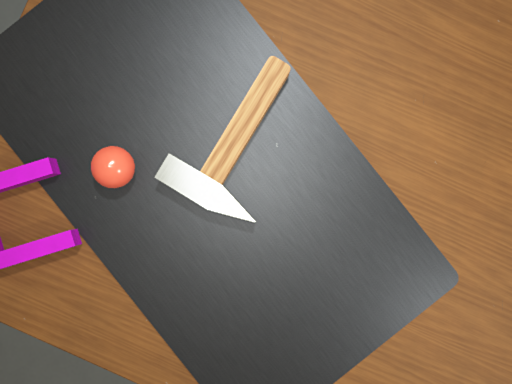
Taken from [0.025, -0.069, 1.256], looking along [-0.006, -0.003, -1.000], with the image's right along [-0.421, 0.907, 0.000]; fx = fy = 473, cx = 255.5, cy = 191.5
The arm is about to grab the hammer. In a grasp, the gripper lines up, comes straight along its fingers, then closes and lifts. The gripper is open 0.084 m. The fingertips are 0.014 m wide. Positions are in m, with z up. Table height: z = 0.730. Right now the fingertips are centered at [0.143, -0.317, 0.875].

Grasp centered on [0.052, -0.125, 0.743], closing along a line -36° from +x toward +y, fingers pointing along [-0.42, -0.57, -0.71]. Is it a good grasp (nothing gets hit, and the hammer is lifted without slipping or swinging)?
Yes.
